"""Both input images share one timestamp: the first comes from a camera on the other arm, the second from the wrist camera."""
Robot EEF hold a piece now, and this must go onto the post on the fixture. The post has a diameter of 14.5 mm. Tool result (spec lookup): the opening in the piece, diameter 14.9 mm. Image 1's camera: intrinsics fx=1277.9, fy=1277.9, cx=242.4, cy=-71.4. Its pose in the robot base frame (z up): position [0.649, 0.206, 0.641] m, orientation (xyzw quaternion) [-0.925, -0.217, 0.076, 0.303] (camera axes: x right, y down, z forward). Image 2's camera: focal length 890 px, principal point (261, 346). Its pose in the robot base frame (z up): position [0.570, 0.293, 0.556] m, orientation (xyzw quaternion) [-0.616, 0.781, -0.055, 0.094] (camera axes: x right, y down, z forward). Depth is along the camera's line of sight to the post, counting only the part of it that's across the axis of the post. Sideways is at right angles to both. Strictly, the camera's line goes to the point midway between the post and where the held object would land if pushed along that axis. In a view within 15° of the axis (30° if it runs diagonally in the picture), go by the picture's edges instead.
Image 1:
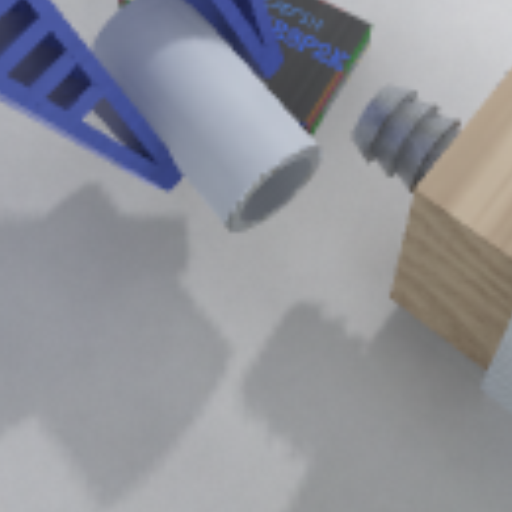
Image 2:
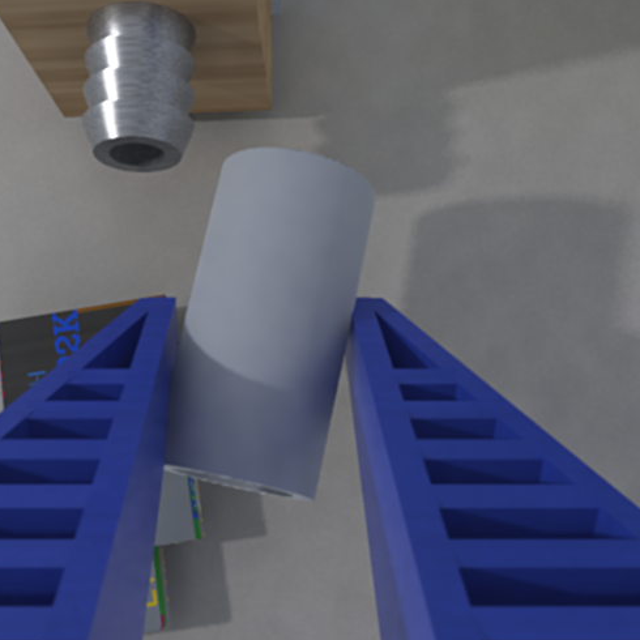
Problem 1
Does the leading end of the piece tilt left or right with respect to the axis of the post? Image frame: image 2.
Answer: right

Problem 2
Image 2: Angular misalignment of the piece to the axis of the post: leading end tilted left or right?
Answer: right

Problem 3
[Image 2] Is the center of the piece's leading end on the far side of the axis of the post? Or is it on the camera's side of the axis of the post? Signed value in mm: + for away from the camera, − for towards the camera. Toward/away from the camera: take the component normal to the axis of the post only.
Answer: -1.5

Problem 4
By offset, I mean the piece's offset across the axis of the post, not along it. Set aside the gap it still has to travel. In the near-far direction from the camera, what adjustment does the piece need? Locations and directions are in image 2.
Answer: Move it farther from the camera.
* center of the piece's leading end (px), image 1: (276, 190)
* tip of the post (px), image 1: (372, 112)
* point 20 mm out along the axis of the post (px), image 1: (278, 47)
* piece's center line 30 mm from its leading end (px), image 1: (166, 61)
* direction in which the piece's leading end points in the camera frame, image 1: [0.62, 0.64, -0.45]
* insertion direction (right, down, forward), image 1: [0.77, 0.51, -0.38]
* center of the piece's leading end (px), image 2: (299, 182)
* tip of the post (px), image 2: (137, 155)
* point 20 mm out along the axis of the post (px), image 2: (133, 307)
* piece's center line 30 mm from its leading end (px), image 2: (247, 413)
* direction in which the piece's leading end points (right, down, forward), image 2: [0.21, -0.95, 0.21]
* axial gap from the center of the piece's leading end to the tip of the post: 3.9 mm
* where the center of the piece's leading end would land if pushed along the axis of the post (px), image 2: (299, 153)
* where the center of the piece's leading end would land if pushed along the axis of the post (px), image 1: (295, 204)
